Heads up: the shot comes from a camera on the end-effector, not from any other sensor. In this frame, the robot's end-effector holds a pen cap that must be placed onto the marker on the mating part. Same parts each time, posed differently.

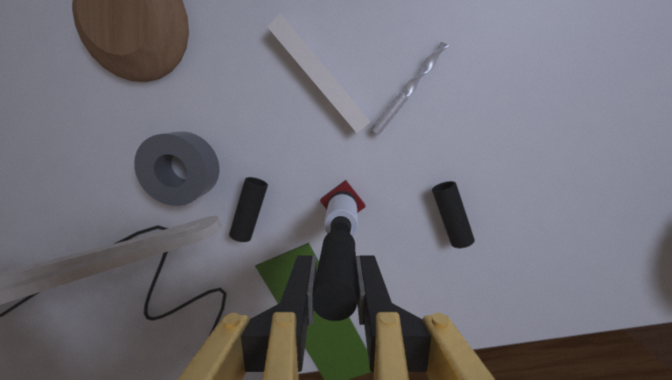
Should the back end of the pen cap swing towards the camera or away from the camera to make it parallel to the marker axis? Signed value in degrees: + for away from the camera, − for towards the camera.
0
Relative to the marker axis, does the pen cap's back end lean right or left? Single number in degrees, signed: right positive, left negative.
0
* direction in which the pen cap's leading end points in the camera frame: [0.05, -0.27, 0.96]

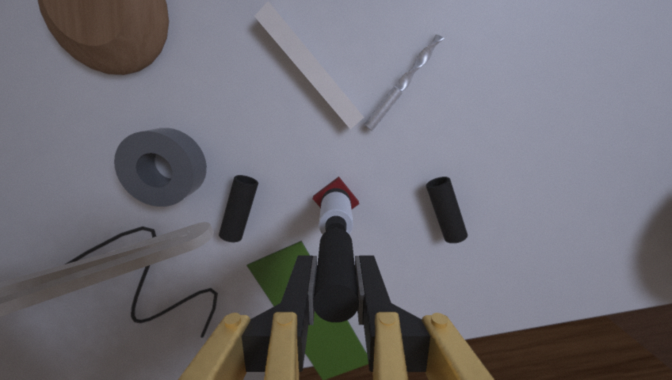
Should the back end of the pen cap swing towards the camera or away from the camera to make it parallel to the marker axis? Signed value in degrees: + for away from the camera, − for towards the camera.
0
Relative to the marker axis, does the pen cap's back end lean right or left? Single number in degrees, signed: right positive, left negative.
0
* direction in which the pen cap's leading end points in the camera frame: [0.00, -0.31, 0.95]

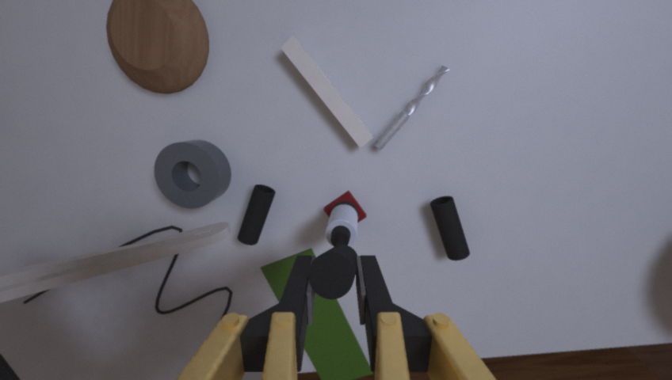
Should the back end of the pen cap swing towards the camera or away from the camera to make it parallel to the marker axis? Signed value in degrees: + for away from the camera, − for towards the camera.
22
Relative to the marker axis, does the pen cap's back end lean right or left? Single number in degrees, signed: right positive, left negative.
-5
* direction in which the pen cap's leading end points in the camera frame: [0.11, 0.13, 0.99]

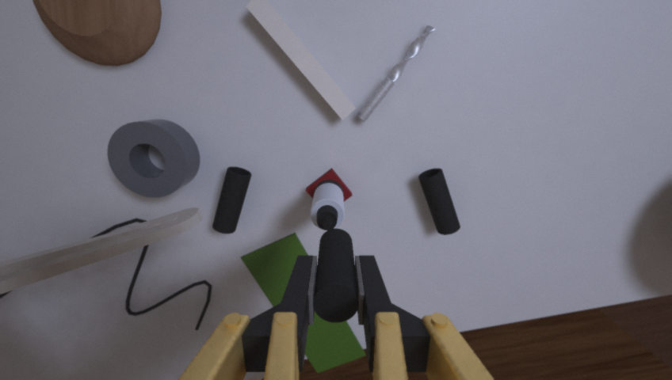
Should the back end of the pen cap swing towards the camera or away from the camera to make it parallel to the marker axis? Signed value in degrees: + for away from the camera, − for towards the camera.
0
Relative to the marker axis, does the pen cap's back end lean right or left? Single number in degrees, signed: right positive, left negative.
0
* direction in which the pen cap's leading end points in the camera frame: [0.00, -0.31, 0.95]

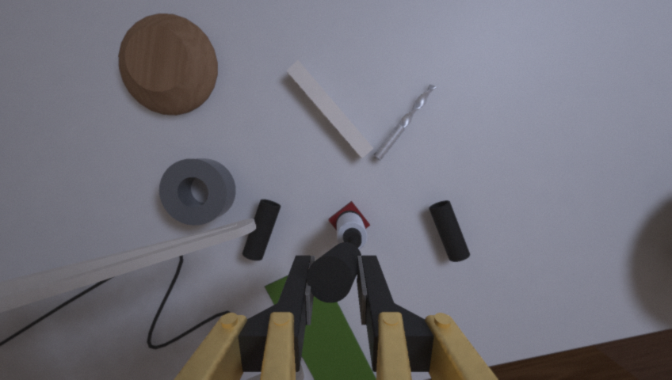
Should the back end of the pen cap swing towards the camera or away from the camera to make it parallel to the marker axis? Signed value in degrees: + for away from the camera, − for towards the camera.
12
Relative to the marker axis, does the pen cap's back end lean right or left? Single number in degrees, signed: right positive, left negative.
-8
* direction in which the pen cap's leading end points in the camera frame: [0.16, 0.07, 0.98]

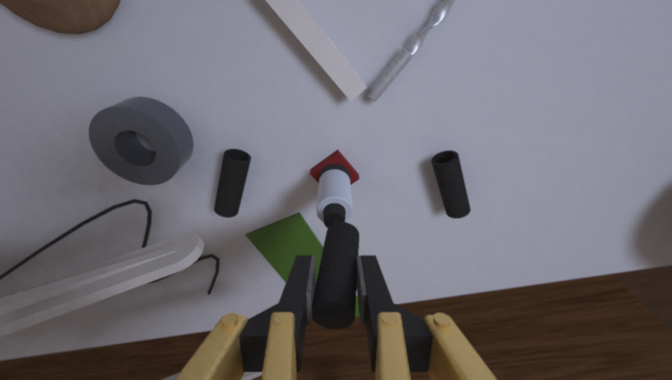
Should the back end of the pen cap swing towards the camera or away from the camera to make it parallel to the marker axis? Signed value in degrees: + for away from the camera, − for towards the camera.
0
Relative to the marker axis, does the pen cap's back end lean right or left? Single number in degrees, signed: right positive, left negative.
-6
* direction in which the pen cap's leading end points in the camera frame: [0.11, -0.53, 0.84]

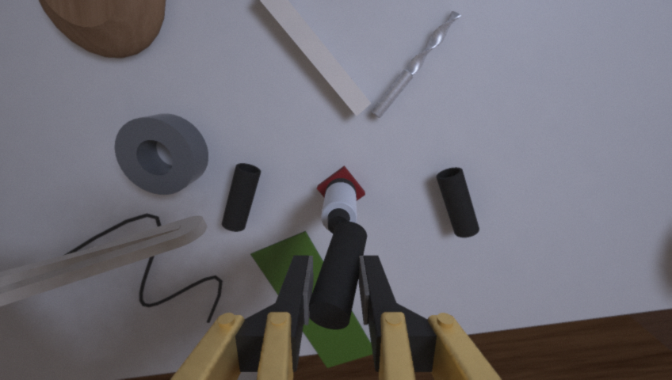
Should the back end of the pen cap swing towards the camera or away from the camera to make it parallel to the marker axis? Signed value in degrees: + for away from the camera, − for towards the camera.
-13
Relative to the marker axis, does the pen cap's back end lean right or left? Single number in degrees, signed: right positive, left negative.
-10
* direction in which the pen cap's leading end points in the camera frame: [0.23, -0.55, 0.80]
